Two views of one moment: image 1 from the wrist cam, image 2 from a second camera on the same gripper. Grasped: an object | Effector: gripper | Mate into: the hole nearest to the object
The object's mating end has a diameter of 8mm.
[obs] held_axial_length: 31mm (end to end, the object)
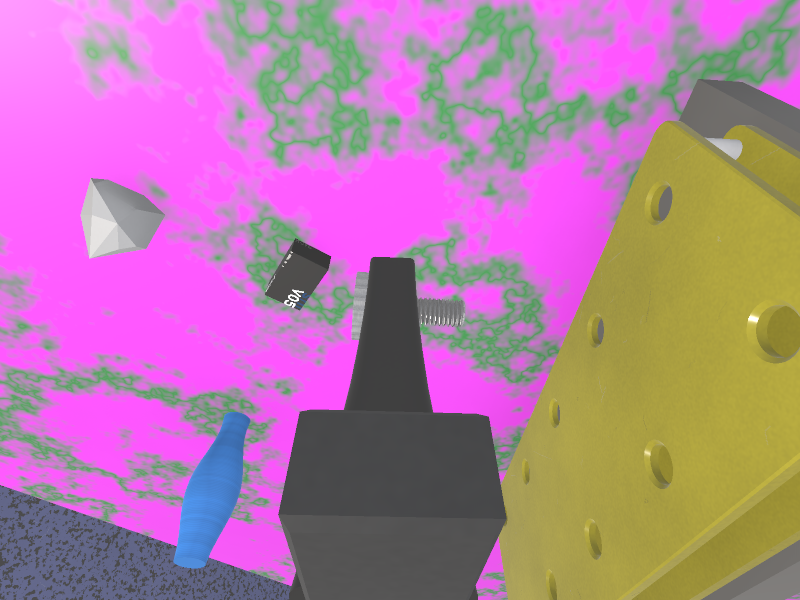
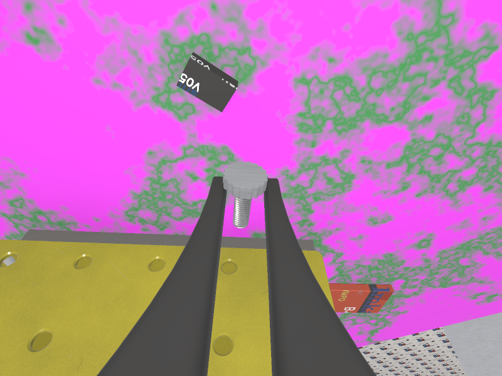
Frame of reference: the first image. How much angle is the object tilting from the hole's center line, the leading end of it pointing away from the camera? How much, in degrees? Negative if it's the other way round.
1

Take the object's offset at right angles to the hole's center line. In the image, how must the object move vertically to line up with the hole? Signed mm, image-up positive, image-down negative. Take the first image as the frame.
-3.0 mm

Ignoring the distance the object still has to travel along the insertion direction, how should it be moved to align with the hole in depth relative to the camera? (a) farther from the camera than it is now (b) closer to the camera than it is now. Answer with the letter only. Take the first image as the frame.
a

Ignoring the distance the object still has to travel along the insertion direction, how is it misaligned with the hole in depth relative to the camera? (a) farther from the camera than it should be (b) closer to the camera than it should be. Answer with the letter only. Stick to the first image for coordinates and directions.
b

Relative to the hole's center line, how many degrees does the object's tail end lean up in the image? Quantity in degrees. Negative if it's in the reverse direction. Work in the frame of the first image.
2

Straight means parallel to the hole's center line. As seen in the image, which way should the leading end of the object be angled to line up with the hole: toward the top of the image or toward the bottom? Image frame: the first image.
top
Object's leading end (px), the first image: (462, 314)
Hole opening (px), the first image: (595, 330)
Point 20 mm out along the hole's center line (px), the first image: (529, 327)
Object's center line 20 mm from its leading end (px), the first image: (392, 308)
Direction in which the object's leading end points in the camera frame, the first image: [0.99, 0.08, 0.06]
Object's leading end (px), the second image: (240, 222)
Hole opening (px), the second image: (229, 266)
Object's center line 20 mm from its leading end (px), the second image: (243, 193)
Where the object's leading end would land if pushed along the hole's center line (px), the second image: (238, 269)
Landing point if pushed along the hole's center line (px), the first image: (604, 320)
